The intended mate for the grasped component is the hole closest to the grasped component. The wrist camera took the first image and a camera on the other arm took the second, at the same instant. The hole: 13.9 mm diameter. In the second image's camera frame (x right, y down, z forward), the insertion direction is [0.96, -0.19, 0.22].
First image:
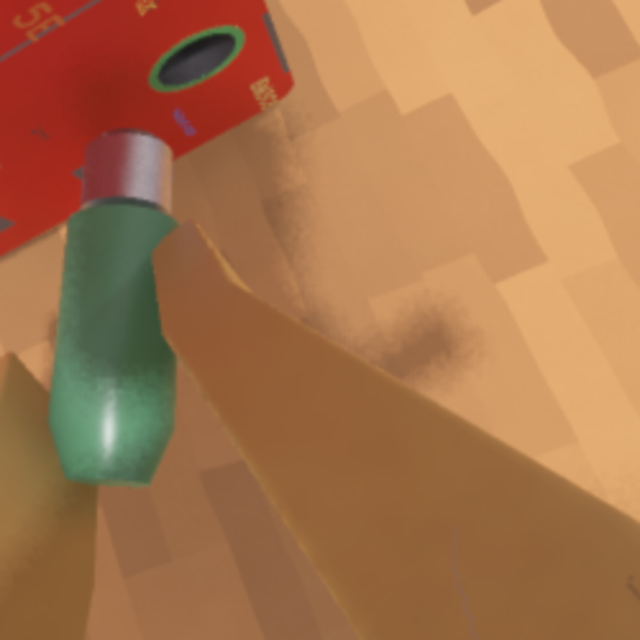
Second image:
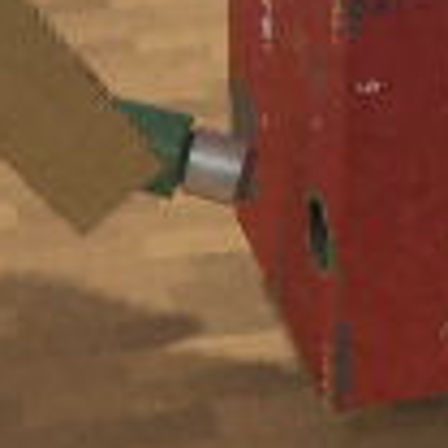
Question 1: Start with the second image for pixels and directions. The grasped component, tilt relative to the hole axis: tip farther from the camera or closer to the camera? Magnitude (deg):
14 degrees closer
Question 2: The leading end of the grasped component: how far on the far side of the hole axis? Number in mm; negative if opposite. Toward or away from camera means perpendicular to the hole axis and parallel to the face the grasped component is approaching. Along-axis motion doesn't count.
9.3
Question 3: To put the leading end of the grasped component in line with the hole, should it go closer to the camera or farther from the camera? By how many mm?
9.3 mm closer
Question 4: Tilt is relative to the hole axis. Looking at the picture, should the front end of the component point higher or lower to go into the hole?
higher
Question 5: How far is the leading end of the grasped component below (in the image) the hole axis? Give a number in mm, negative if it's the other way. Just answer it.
-12.7
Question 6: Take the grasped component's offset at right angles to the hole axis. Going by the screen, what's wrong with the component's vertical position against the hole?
It's high
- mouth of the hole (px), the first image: (196,60)
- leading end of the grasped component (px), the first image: (129,142)
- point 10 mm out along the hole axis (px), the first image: (224,111)
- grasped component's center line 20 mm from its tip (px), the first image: (121,266)
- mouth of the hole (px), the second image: (318,233)
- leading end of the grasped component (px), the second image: (251,176)
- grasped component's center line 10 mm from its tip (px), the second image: (201,162)
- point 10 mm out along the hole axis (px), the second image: (267,241)
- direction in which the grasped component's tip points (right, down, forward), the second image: [0.96, 0.26, 0.06]
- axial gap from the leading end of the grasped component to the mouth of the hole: 9.0 mm
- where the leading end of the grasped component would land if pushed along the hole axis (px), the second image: (296,169)
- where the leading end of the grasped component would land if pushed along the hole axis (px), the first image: (106,94)
